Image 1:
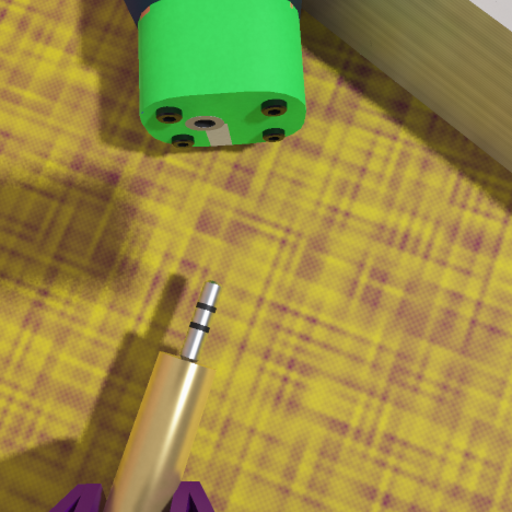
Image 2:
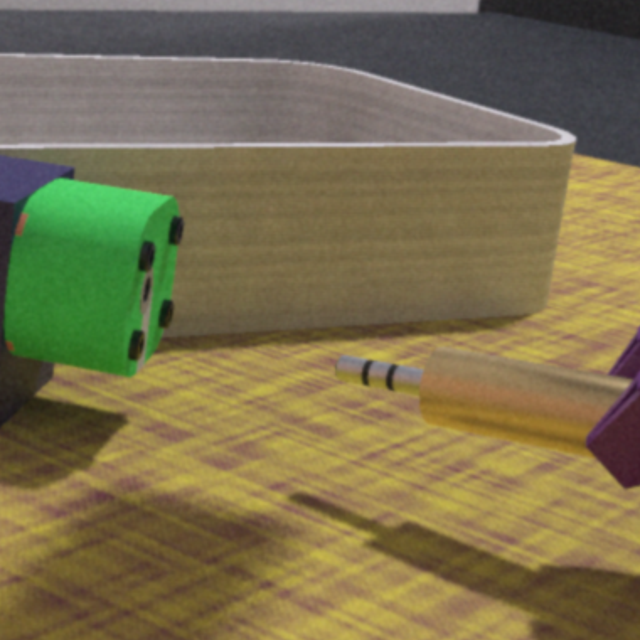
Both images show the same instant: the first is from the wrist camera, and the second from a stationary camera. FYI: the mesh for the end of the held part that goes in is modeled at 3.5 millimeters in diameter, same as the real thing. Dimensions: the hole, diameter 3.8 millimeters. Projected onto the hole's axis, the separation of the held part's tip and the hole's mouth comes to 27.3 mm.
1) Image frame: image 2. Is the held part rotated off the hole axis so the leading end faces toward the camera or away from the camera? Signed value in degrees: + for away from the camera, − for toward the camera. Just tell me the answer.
+21.5
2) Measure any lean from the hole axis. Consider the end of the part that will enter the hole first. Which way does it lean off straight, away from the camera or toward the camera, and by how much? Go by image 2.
Away from the camera, 21.5°
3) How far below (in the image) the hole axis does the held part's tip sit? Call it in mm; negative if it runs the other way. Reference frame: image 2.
+6
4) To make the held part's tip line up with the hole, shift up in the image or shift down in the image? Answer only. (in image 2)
up
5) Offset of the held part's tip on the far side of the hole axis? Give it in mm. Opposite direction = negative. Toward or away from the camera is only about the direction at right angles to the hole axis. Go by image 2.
+2
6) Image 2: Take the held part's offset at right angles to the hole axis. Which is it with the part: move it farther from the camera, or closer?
Move it closer to the camera, 2 mm.
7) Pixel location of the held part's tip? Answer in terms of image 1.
[214, 282]
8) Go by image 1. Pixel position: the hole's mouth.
[204, 123]
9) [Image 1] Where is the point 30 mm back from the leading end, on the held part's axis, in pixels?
[155, 458]
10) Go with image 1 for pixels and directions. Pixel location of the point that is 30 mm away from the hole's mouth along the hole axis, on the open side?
[212, 297]
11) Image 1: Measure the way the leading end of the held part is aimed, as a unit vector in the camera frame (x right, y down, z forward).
[0.30, -0.92, 0.25]
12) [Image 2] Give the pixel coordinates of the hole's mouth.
[146, 289]
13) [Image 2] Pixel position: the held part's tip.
[339, 367]
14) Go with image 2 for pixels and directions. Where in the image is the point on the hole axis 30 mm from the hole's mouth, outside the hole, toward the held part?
[365, 329]
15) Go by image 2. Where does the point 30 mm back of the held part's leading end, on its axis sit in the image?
[558, 408]
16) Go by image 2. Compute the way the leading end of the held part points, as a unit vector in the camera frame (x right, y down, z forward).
[-0.77, -0.11, 0.63]
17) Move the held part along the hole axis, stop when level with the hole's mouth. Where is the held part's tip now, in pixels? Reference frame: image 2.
[141, 330]
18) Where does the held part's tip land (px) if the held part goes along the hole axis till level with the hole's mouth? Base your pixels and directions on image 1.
[208, 135]
